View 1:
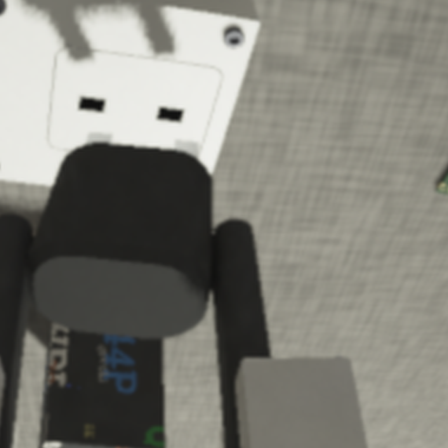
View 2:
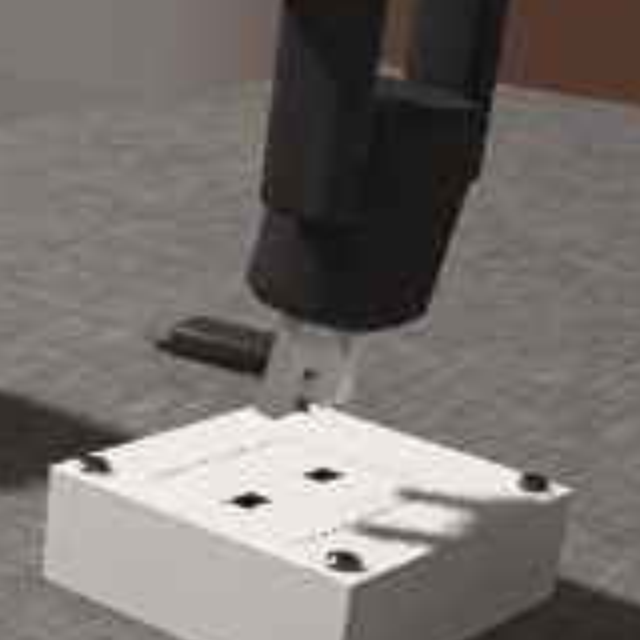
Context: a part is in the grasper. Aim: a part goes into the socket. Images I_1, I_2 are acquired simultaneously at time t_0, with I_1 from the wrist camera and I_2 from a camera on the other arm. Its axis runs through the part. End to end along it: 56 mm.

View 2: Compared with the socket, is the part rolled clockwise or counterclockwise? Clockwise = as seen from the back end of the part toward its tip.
counterclockwise
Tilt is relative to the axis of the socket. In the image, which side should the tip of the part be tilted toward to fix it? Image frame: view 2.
Right
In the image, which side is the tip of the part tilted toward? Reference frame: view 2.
Left
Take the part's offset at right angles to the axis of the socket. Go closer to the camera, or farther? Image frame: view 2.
Farther.
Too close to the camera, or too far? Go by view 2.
Too close.
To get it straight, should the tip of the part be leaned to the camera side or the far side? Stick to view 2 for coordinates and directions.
Lean it 2.2° to the far side.
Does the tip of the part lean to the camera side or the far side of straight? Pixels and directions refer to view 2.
It leans to the camera side, by 2.2°.
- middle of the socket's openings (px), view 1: (131,109)
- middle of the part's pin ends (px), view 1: (143,141)
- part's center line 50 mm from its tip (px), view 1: (118,279)
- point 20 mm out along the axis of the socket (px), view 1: (130,158)
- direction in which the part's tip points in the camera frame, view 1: [0.10, -0.60, 0.79]
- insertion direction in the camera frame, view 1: [0.00, -0.71, 0.71]
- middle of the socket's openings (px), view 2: (287,487)
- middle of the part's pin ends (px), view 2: (301,409)
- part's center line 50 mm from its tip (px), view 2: (390,124)
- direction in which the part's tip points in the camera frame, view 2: [-0.24, 0.88, 0.41]
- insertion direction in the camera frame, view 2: [-0.07, 0.90, 0.44]
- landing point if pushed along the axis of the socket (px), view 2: (289,495)
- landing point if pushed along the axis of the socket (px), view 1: (143,103)
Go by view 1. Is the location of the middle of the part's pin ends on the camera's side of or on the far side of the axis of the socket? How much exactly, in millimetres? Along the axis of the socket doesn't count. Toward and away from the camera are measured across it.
camera's side, 2.2 mm
